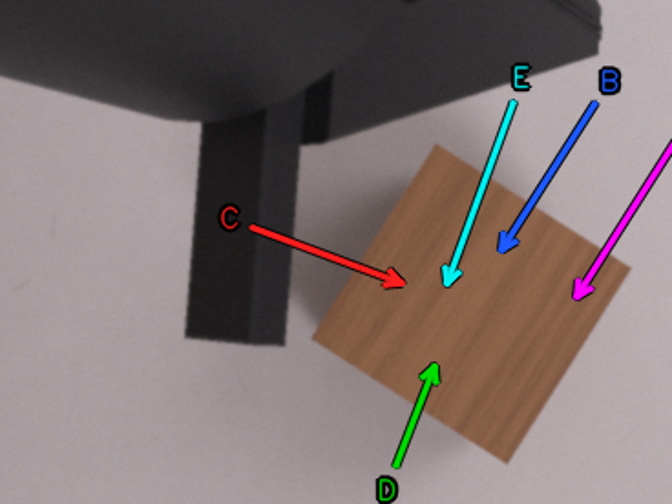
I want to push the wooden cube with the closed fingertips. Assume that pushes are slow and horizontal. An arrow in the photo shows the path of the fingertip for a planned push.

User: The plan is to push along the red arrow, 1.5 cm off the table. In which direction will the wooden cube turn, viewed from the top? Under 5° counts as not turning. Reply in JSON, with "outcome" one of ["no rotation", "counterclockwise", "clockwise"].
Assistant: {"outcome": "no rotation"}
